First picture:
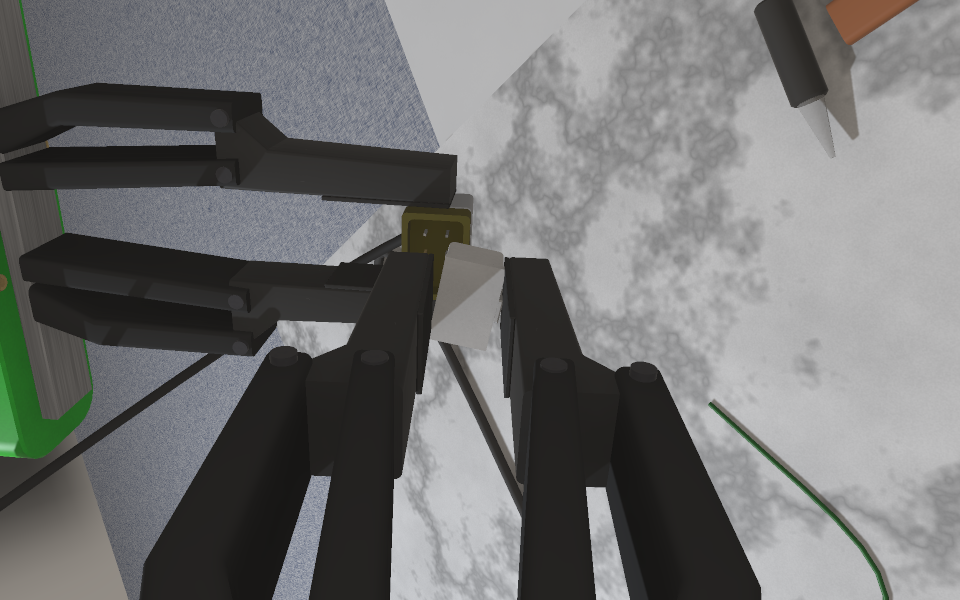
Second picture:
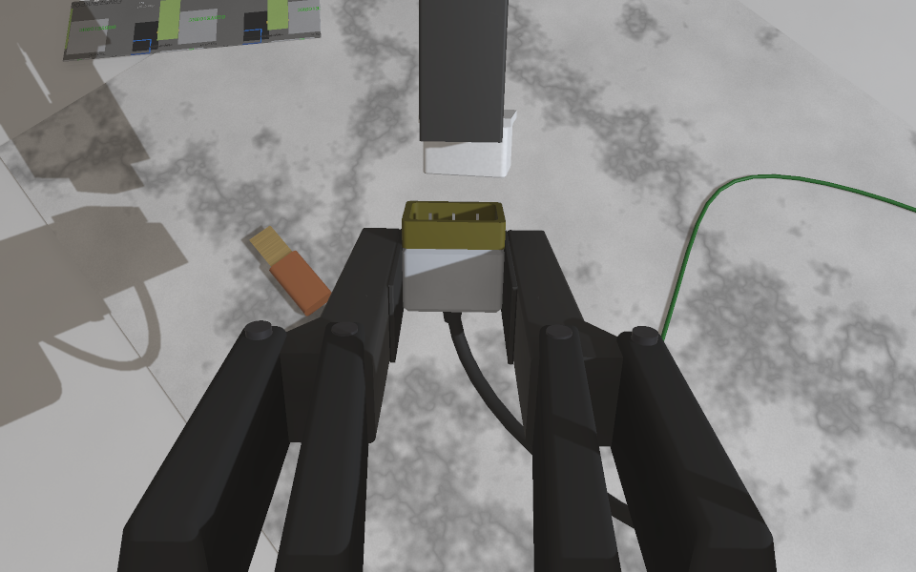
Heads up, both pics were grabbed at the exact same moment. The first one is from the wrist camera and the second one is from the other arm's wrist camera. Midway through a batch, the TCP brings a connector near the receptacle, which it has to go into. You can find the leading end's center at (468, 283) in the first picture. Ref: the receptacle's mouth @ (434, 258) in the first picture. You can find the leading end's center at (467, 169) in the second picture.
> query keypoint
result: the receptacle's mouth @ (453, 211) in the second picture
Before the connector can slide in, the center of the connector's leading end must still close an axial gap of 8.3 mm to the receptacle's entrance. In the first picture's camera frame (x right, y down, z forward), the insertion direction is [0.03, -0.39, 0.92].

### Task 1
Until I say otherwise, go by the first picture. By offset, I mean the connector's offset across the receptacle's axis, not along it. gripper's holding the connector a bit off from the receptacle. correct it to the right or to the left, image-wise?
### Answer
to the left

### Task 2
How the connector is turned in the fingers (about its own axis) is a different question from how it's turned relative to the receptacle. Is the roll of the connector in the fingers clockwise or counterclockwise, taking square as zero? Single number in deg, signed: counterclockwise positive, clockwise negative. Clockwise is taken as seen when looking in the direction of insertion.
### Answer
-10

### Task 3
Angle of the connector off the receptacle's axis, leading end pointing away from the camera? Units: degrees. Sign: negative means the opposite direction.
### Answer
0

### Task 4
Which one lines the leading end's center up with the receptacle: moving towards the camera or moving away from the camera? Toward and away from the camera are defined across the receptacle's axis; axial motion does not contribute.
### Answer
Towards

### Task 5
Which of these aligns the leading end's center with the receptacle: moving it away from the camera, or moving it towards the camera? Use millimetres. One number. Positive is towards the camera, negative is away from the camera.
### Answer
2

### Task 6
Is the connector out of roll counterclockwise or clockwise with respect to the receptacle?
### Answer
Clockwise

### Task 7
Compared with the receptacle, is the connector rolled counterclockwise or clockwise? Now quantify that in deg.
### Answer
Clockwise, 10°
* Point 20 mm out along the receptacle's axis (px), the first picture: (427, 285)
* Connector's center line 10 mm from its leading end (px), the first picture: (467, 298)
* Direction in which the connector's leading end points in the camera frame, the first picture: [0.03, -0.39, 0.92]
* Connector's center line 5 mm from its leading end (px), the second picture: (468, 150)
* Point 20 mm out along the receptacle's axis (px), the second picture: (455, 130)
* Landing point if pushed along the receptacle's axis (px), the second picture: (467, 201)
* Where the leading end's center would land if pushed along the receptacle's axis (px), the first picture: (470, 272)
